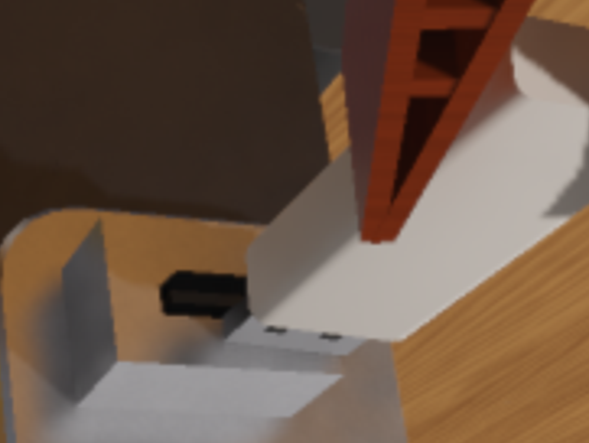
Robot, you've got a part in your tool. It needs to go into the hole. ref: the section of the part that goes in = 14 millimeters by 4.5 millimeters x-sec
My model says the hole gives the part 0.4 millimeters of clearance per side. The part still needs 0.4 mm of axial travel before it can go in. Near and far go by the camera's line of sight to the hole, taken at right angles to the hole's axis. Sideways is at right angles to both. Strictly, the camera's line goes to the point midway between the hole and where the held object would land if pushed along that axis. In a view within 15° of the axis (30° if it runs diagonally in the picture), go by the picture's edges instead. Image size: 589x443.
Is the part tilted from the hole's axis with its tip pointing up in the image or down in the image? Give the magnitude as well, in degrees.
Up, 1 degree

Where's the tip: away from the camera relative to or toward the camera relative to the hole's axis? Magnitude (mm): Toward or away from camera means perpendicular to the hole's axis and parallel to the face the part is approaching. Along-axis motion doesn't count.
Away, 2.3 mm

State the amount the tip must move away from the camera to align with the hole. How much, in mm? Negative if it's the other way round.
-2.3

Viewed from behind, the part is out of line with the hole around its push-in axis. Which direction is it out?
Clockwise

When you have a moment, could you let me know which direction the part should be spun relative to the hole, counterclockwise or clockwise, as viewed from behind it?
Counterclockwise

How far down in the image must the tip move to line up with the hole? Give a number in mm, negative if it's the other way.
-6.8

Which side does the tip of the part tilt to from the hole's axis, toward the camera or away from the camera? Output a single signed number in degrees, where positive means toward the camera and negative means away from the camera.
-3

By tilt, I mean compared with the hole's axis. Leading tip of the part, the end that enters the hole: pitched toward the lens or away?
Away
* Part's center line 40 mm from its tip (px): (518, 129)
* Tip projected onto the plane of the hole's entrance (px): (281, 331)
